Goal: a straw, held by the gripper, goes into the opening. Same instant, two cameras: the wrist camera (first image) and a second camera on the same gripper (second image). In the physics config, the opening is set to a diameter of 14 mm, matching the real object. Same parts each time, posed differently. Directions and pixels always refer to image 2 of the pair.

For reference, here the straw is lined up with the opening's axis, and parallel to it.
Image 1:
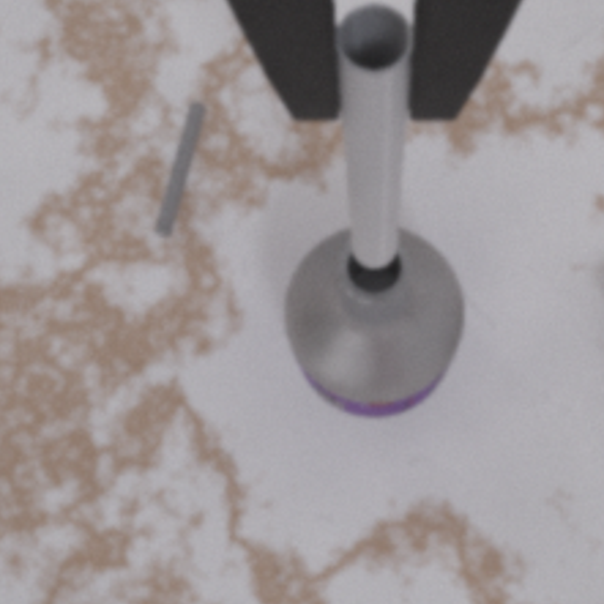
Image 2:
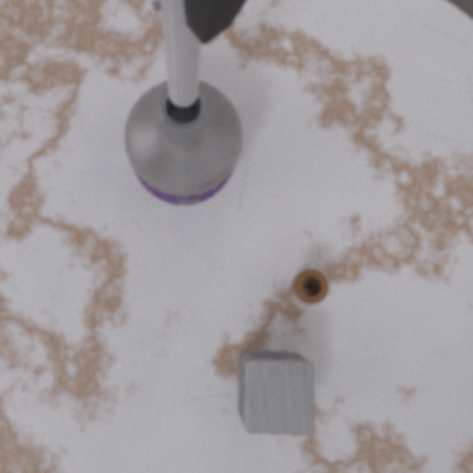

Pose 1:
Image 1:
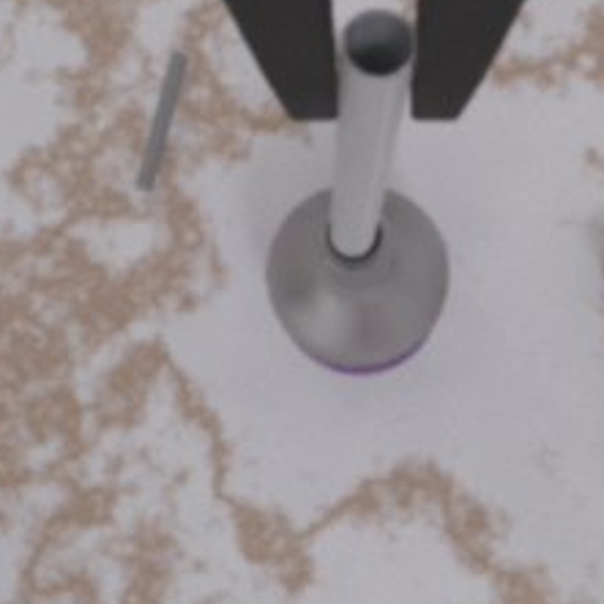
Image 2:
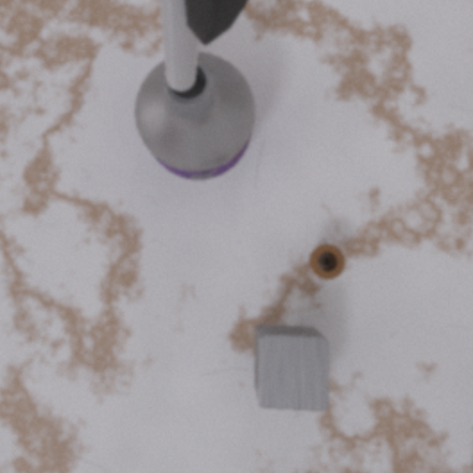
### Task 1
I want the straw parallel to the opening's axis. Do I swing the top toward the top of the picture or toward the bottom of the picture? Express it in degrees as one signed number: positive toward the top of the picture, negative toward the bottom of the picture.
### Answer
1
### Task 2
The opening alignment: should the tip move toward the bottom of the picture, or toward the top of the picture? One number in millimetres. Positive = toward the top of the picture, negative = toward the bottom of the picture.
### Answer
1.4
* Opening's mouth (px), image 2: (188, 81)

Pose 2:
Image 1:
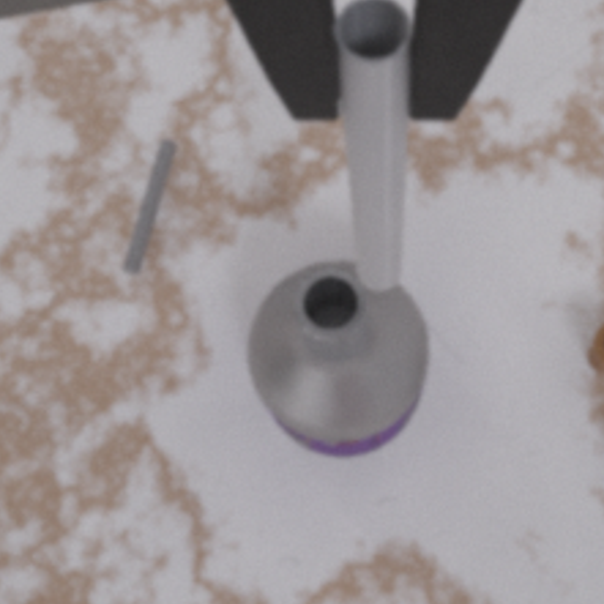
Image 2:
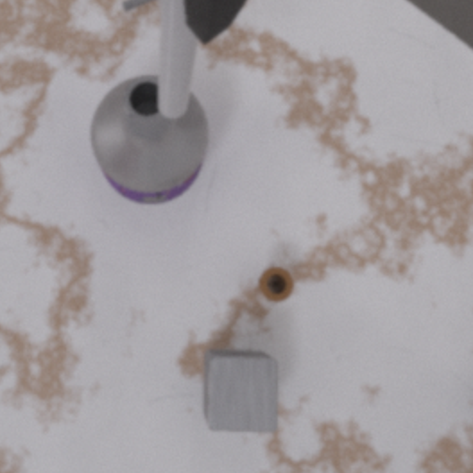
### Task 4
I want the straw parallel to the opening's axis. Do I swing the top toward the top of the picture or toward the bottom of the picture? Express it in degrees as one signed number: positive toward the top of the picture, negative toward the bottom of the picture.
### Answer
-1
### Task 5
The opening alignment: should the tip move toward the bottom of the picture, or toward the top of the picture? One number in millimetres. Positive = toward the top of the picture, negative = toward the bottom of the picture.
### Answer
7.9
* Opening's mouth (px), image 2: (147, 98)

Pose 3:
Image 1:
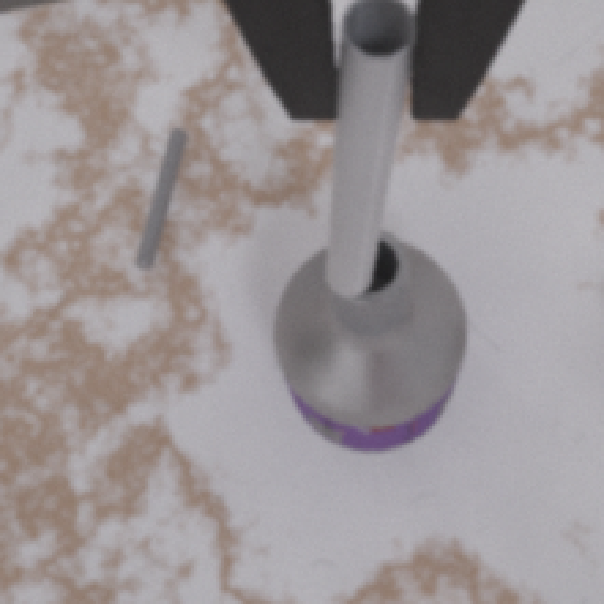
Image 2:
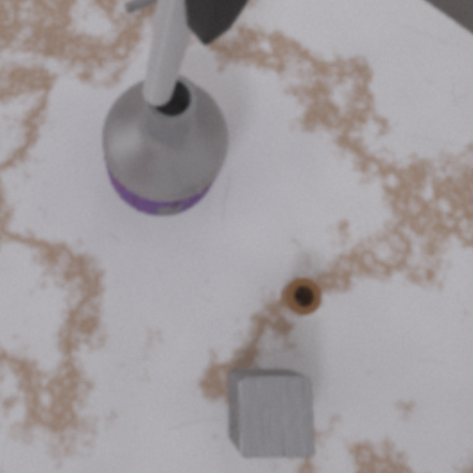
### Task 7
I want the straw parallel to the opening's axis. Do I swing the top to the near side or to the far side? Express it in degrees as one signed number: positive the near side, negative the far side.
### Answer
-3
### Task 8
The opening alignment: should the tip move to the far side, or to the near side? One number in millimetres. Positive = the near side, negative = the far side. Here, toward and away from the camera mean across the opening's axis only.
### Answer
1.4
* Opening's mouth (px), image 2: (171, 97)

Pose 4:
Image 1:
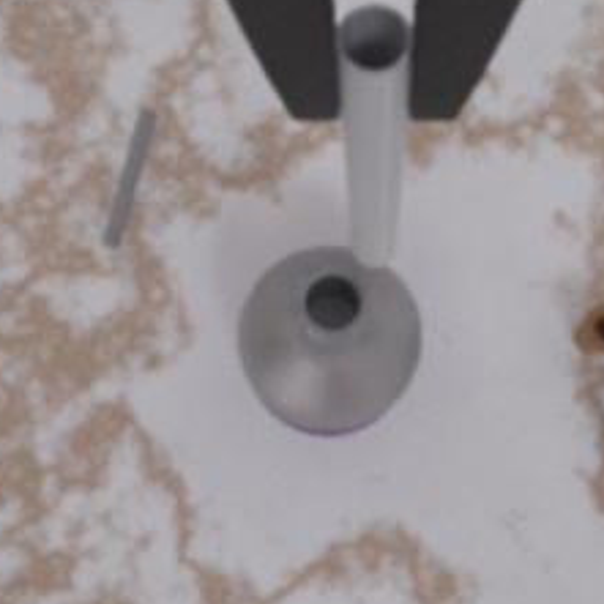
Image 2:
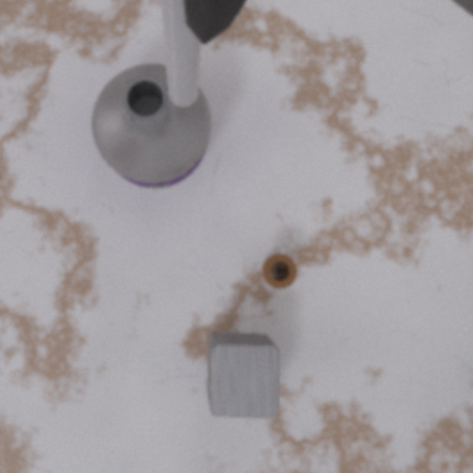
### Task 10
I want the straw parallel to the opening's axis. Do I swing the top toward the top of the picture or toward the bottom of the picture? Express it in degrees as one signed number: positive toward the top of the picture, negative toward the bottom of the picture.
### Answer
-4
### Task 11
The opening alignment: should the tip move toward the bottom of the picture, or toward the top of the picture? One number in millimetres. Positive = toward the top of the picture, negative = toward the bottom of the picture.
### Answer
0.8
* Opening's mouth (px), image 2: (145, 98)

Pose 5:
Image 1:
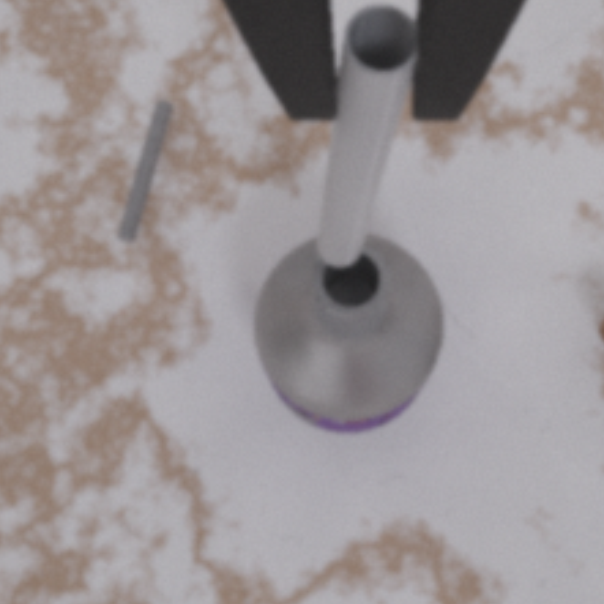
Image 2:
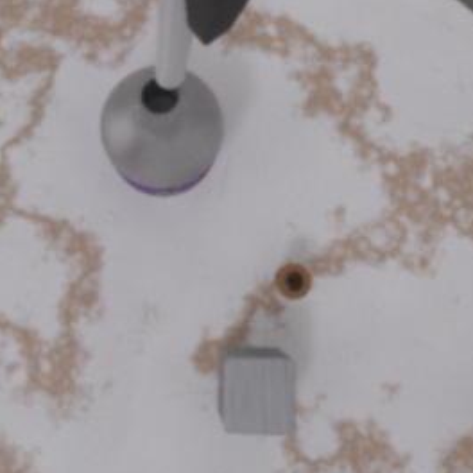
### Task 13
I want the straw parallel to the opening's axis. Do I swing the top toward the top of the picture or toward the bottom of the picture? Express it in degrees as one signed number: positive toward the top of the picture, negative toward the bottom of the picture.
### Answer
2
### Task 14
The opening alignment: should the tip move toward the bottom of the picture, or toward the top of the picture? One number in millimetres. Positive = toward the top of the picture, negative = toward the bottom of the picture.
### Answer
-6.5
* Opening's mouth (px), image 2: (159, 95)
